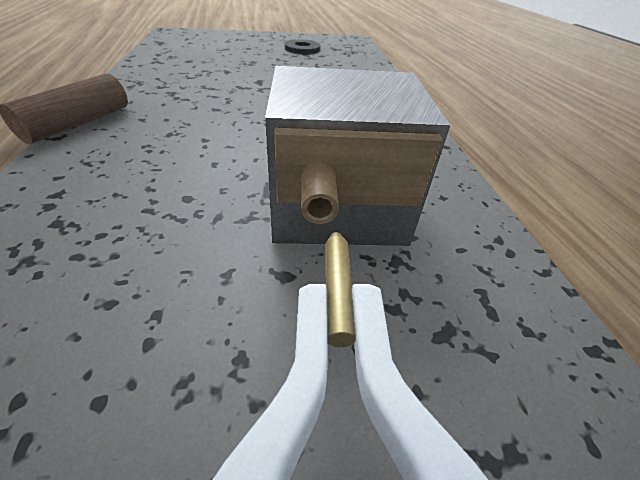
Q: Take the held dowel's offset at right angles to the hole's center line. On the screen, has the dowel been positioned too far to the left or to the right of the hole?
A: It has been positioned too far to the right.
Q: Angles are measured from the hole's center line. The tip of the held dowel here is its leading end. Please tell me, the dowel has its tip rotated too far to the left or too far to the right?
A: Too far to the right.
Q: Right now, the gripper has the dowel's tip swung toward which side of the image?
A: Right
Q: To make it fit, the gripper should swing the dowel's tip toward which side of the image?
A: Left
